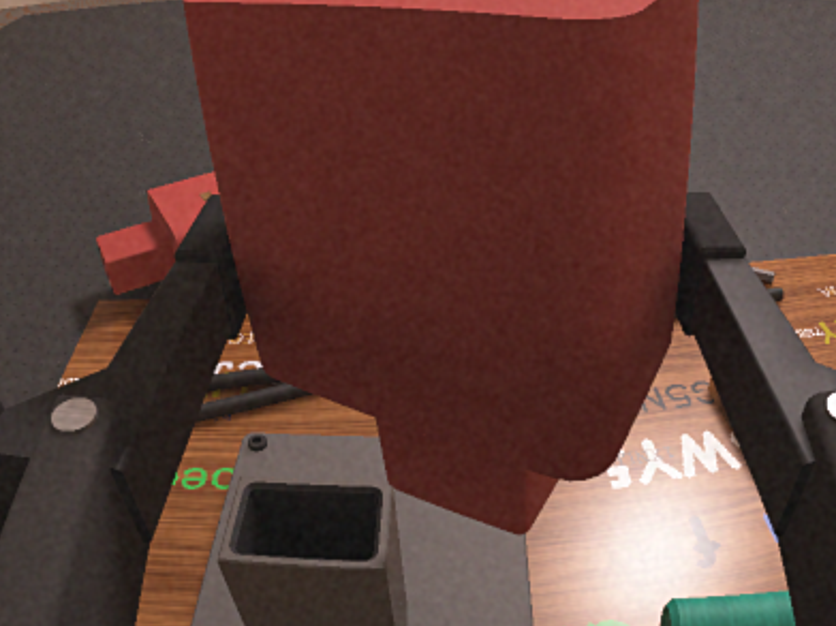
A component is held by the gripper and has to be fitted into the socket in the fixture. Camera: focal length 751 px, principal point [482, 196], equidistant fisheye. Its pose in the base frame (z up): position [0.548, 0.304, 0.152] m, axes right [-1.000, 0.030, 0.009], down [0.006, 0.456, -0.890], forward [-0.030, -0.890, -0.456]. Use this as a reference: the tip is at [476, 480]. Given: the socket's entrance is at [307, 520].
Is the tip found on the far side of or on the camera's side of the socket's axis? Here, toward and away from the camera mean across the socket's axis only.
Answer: Camera's side

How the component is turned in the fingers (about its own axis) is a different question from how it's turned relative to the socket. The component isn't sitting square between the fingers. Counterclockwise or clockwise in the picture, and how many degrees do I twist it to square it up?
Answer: Counterclockwise, 28.8°

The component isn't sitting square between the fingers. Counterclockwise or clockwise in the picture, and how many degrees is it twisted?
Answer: Clockwise, 28.8°

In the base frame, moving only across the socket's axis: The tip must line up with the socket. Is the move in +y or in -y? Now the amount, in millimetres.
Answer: 4 mm -y

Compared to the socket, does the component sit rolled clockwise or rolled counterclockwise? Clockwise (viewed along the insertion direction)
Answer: Clockwise

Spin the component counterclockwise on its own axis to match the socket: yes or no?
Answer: Yes

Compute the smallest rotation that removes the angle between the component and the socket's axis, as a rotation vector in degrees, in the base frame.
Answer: [0, -3, 0]

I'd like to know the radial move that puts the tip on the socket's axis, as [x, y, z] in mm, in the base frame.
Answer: [31.2, -4.3, 0.0]

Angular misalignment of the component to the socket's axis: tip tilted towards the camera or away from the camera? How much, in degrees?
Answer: 0.8 degrees towards

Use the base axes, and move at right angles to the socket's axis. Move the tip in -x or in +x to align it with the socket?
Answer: +x

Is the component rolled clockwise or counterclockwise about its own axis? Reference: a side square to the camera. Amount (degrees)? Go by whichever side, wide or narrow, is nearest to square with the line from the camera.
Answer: 30.8 degrees clockwise

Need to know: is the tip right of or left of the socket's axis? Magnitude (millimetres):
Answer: 30 mm right

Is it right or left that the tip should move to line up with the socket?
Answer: Left

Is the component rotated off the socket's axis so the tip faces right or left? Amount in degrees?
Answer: 3.1 degrees right

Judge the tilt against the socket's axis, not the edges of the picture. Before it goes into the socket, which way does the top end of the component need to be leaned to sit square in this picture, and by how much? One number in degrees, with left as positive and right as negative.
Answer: -3.1°

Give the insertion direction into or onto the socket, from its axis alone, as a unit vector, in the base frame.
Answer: [0.00, 0.00, -1.00]

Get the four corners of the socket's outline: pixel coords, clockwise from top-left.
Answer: [249, 485], [378, 490], [372, 557], [232, 550]

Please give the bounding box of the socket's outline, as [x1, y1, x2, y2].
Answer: [232, 485, 378, 557]

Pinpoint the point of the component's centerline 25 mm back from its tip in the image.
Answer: [467, 366]

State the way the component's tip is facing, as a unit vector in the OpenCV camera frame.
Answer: [0.05, 0.89, 0.45]

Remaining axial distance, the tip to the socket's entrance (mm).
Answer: 17 mm

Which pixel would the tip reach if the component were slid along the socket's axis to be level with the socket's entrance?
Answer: [476, 541]
